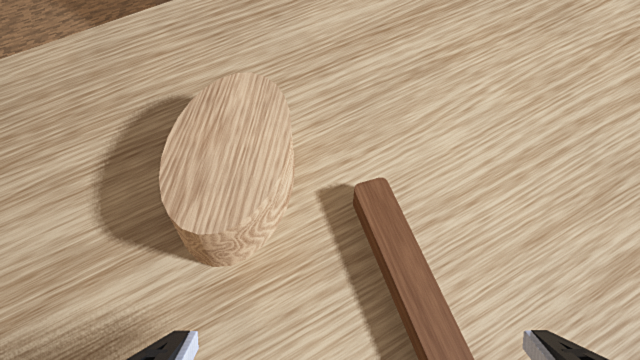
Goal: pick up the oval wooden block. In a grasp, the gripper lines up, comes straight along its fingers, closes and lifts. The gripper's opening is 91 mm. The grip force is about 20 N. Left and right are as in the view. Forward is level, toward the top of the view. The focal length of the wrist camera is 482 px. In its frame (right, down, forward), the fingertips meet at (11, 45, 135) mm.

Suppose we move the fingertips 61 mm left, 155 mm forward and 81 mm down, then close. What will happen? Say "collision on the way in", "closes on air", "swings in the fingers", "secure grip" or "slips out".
secure grip

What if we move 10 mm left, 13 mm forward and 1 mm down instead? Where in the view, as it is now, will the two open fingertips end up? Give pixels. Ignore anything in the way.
(172, 296) and (478, 296)

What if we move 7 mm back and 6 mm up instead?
(189, 359) and (536, 359)
